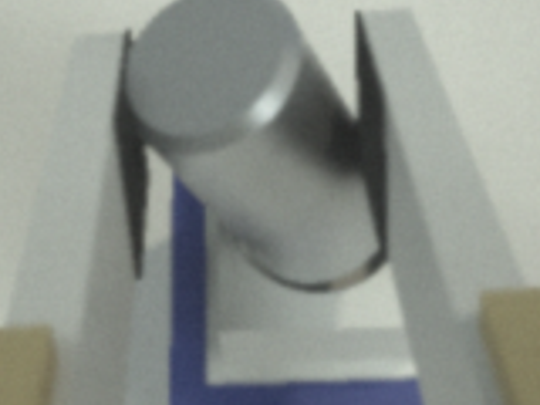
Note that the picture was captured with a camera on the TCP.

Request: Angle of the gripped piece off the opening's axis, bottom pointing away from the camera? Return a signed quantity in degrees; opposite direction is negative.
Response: +2
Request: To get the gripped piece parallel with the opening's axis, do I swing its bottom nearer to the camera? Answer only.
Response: yes
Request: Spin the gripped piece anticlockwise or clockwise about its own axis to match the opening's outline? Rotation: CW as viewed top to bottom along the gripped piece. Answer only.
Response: clockwise
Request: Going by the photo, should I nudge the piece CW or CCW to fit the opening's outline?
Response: Nudge it 3° CW.
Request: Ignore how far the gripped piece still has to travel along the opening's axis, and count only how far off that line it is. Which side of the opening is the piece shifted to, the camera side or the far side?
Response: The camera side, 1.5 mm.
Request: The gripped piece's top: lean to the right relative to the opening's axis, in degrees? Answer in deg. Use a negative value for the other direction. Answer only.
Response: -18
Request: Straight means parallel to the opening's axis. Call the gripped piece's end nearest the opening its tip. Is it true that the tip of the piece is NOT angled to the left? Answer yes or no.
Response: yes
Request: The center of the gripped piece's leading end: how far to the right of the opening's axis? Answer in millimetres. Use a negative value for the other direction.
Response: +0.5
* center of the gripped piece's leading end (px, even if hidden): (321,214)
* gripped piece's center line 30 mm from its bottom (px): (221,83)
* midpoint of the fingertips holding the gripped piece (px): (247,96)
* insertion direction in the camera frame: [0.06, 0.43, 0.90]
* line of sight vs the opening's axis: 26°
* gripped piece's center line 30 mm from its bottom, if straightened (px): (326,67)
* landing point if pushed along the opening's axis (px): (321,223)
